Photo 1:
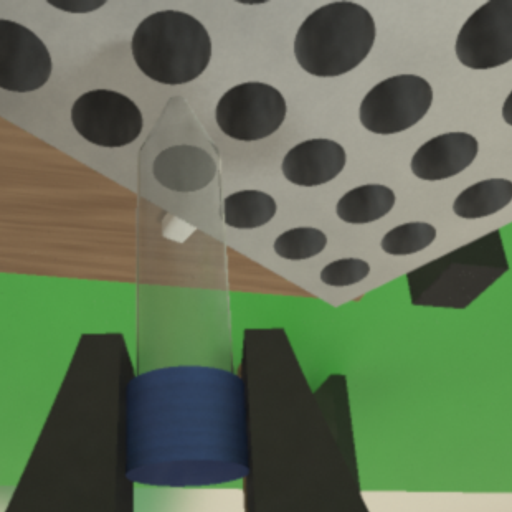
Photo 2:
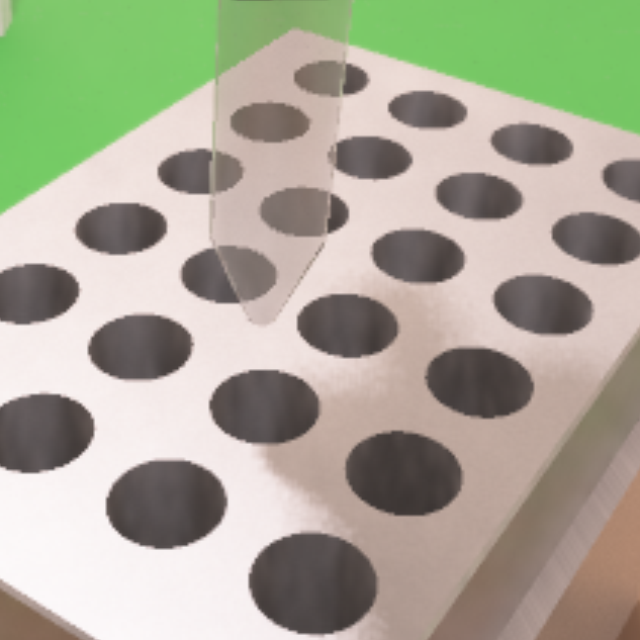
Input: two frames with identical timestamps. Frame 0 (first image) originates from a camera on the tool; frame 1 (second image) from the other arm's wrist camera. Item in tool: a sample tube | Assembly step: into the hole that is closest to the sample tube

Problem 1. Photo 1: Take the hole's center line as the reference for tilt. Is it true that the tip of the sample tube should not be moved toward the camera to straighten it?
Yes
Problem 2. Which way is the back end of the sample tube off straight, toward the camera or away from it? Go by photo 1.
Away from the camera, by 3°.
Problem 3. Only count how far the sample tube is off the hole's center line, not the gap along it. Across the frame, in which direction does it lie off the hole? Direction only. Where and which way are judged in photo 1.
right
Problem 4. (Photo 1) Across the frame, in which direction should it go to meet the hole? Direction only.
left
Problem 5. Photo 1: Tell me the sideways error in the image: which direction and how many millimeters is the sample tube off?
Right, 0.9 mm
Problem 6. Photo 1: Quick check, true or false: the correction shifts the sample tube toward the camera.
False
